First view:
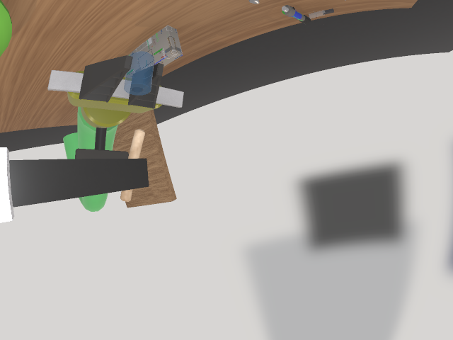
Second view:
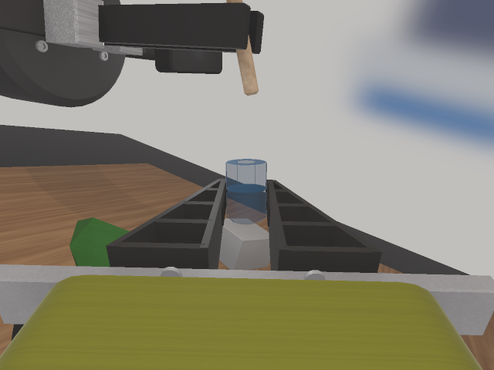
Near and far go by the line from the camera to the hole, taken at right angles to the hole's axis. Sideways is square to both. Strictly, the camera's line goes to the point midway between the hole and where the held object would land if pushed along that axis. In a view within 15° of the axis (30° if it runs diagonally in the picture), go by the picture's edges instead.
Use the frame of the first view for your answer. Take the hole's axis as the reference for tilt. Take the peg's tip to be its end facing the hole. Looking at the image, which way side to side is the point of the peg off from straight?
Right
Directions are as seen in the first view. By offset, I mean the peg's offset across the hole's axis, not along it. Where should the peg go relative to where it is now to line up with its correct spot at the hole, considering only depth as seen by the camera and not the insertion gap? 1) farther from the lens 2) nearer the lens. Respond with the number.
1
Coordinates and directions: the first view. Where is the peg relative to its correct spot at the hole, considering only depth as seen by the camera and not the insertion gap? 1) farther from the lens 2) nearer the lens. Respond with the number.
2
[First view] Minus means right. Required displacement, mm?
4 mm
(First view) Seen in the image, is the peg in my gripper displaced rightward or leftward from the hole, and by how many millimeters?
Rightward, 4 mm
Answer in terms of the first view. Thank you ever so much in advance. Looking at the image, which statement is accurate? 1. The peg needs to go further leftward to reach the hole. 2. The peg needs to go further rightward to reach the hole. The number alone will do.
1
